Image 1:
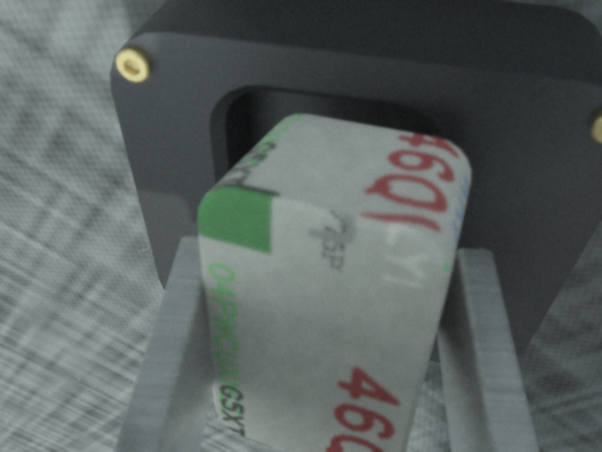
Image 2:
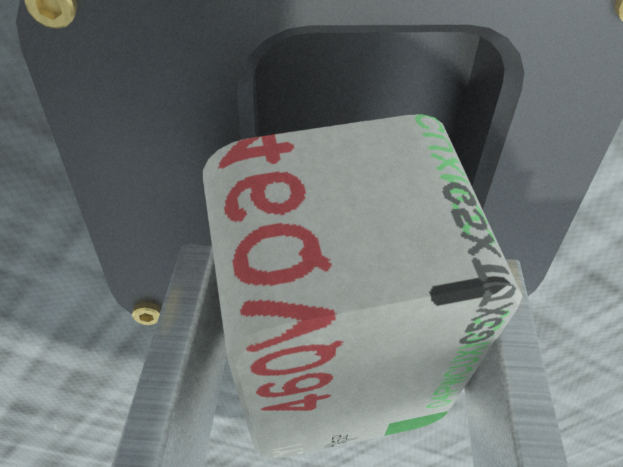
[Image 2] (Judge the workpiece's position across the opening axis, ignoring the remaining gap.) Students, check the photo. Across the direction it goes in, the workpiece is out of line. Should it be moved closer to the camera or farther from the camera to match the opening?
Closer

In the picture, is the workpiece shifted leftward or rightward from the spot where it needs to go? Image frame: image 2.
It's shifted leftward.

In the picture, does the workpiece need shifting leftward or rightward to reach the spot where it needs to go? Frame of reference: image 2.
It needs shifting rightward.

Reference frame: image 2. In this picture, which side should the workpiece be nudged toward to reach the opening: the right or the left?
It should be nudged toward the right.

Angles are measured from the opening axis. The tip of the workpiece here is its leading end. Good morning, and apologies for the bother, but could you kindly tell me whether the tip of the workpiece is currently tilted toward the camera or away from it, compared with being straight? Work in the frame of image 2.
Toward

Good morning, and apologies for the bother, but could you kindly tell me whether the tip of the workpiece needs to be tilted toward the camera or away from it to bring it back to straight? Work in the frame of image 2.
Away

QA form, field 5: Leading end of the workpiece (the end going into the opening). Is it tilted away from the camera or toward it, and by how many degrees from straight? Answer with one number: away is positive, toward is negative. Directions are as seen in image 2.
-11°

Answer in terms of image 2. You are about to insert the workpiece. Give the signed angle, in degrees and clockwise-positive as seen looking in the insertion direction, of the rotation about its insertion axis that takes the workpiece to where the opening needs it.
+2°

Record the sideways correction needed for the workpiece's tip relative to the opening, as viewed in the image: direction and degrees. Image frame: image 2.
Right, 7°

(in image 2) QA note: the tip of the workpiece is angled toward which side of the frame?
Left

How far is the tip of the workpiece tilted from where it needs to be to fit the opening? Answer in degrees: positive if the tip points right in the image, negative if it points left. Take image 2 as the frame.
-7°
